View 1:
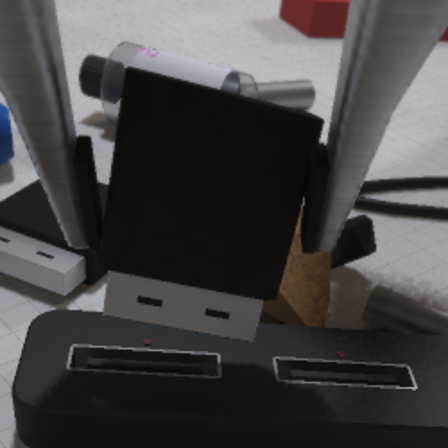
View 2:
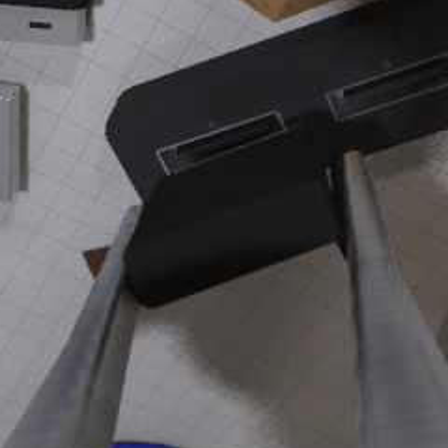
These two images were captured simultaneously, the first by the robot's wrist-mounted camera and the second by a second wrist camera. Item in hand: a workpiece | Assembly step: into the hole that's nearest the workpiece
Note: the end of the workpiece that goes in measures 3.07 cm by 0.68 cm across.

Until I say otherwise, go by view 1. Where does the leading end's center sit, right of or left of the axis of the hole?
right

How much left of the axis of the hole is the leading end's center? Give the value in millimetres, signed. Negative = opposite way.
-6.4

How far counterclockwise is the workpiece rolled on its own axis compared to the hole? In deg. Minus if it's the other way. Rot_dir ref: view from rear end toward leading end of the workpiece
-0.8

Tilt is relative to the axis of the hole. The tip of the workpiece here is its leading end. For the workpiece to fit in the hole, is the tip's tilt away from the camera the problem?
No

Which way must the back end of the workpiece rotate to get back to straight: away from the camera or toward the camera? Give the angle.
Toward the camera, 14.7°

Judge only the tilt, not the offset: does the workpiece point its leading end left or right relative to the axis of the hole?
left

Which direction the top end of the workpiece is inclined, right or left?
It is inclined to the right.

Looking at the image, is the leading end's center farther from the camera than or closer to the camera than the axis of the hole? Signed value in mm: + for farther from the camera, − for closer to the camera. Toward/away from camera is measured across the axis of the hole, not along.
+0.4

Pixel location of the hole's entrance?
[145, 361]

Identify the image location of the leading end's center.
[179, 322]

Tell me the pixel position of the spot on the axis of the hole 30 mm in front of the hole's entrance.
[151, 237]

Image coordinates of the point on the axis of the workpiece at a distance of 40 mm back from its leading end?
[221, 118]

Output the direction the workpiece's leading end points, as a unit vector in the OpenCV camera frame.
[-0.24, 0.86, 0.45]

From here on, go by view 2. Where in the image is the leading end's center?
[243, 160]

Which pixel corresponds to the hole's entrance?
[222, 144]

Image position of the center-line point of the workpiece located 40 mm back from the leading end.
[232, 234]

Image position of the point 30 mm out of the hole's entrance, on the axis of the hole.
[208, 225]

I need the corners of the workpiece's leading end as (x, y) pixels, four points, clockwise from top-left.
[174, 170], [301, 123], [311, 150], [185, 197]

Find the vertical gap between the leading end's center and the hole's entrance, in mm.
10.6 mm

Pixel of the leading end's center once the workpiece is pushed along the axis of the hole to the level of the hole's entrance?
[246, 135]

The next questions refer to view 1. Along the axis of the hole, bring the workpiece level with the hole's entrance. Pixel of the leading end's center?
[175, 362]

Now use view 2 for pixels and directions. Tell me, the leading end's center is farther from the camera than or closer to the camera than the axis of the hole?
closer

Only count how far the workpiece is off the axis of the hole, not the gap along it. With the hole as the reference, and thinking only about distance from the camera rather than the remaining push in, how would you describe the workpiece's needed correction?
Further from the camera
